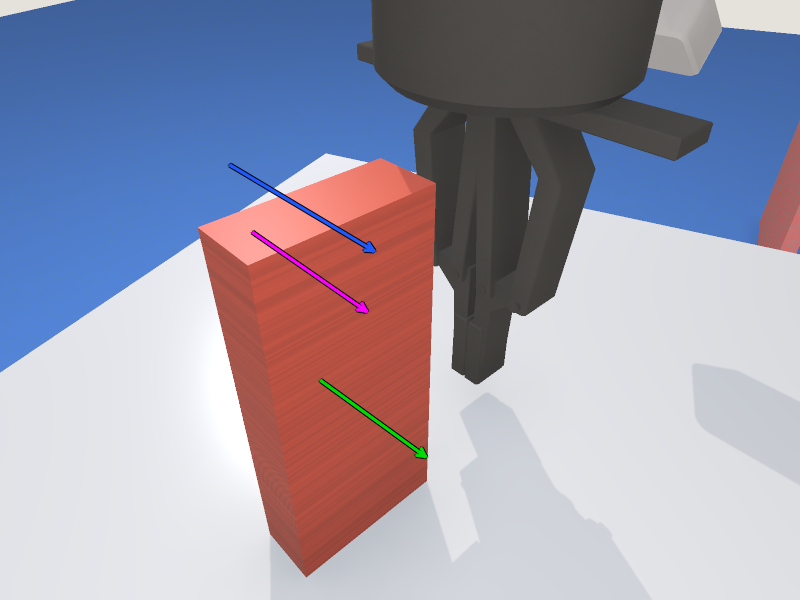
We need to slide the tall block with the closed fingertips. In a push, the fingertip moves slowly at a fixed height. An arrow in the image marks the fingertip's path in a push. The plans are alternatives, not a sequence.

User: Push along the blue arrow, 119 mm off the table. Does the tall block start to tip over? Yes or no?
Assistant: Yes

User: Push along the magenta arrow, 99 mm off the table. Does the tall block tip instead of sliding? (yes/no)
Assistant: yes
